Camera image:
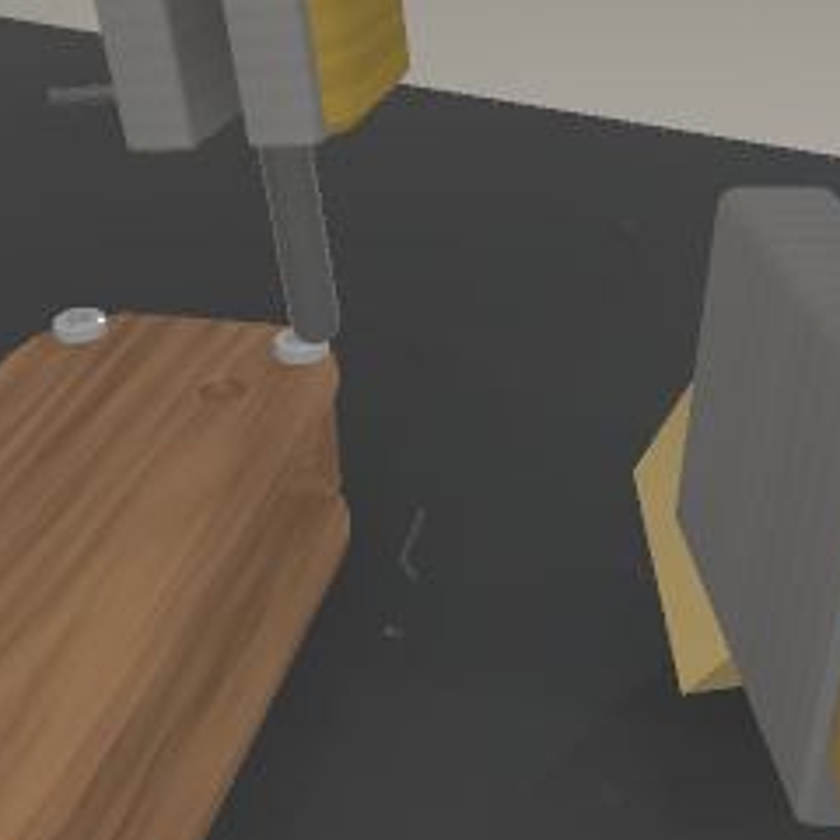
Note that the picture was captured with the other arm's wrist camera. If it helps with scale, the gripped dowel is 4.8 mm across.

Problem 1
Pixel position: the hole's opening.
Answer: (222, 388)

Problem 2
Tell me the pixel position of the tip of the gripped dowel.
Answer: (318, 342)

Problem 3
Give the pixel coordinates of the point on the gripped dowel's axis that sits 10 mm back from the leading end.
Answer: (302, 248)

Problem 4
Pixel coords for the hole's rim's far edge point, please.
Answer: (221, 376)

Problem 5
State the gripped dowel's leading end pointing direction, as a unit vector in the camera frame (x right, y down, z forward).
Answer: [0.14, 0.88, 0.46]

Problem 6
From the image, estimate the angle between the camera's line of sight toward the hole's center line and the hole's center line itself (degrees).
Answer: 61

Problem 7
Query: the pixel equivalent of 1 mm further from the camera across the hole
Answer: 4.7

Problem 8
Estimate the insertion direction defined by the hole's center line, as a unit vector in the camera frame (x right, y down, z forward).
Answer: [0.06, 0.86, 0.50]

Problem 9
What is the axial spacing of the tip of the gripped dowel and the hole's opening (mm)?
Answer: 7.3

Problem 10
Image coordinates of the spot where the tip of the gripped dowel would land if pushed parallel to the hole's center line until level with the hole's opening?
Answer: (324, 405)

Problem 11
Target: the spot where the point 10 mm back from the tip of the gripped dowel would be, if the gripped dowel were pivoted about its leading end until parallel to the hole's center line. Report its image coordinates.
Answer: (310, 249)

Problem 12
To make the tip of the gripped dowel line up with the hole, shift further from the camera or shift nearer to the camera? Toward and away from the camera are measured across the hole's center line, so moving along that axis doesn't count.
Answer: Further

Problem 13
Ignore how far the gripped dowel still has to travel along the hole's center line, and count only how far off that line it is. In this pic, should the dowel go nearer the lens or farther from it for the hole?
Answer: Farther

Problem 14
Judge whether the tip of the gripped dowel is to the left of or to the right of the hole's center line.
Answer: Right

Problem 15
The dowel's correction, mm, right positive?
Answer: -10.3 mm

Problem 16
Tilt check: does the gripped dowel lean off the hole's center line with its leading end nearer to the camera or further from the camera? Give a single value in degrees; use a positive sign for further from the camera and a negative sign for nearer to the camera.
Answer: -3

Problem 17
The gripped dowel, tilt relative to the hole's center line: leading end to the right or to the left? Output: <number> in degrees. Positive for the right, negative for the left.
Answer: +4

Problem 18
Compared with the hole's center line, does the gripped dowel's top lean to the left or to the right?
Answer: Left

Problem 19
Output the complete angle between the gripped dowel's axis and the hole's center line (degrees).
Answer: 5
